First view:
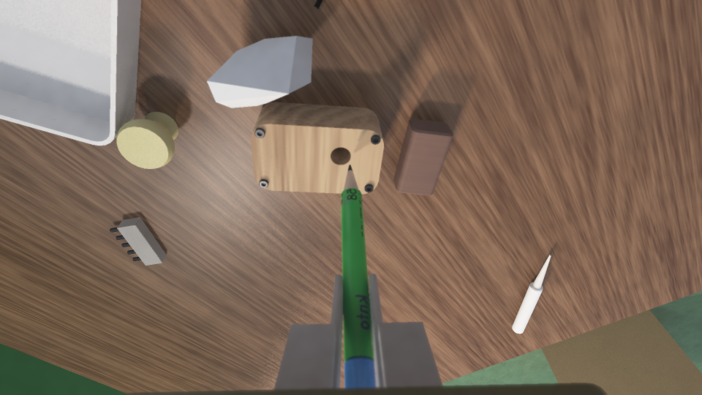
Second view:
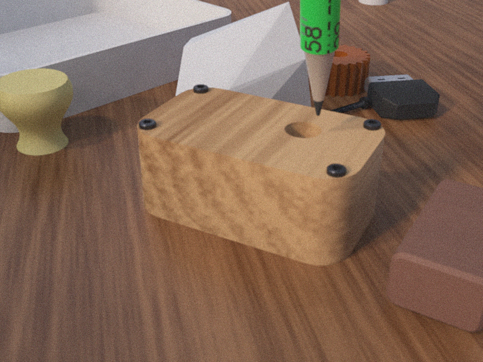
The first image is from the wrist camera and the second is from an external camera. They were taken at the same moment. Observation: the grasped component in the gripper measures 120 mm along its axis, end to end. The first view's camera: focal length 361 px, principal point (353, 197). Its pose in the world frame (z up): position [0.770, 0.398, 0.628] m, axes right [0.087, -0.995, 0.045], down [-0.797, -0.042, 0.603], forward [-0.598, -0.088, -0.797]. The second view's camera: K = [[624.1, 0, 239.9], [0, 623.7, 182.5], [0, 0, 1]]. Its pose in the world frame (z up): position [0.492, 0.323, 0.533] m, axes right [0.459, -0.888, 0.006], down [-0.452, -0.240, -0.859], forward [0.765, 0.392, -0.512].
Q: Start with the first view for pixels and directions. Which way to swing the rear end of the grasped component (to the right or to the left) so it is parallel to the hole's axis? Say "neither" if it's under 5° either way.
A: neither
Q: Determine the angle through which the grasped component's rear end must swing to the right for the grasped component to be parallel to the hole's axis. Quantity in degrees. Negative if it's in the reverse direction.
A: 1
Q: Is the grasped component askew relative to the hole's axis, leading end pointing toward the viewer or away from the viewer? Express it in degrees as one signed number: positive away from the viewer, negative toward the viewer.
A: -10
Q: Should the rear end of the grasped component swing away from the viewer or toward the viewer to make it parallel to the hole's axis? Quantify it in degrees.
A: 10° toward
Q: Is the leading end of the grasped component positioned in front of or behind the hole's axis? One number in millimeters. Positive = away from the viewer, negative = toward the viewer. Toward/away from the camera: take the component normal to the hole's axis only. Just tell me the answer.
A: 2.1
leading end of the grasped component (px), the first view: (349, 165)
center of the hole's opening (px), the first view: (340, 156)
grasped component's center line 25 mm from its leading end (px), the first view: (351, 197)
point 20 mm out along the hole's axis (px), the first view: (341, 175)
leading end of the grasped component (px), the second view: (318, 114)
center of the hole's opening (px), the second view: (303, 129)
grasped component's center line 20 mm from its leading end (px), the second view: (319, 57)
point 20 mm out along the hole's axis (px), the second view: (306, 70)
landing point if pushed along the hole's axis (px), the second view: (316, 135)
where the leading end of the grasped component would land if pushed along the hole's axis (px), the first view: (349, 159)
